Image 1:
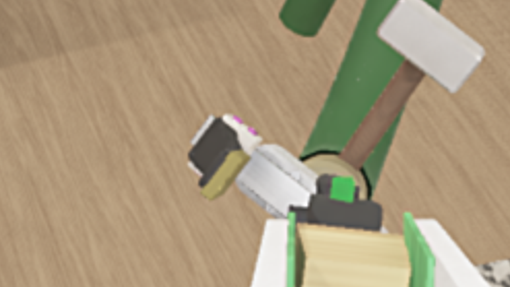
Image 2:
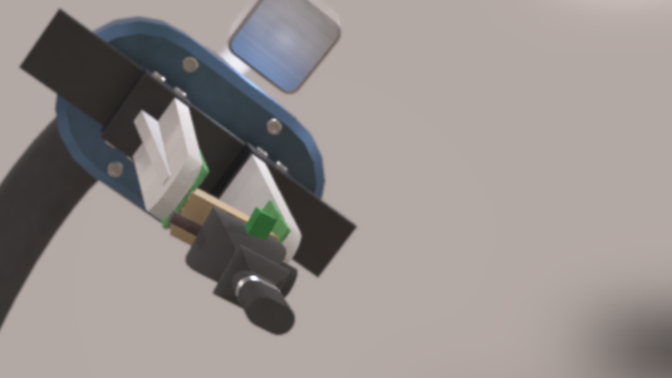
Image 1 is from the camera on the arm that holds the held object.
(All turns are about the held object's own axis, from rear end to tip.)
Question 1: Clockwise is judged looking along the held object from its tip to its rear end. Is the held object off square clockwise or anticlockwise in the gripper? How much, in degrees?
7° anticlockwise
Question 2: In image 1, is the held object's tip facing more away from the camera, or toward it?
away
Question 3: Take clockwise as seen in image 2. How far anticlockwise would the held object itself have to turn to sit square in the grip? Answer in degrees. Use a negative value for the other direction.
-7
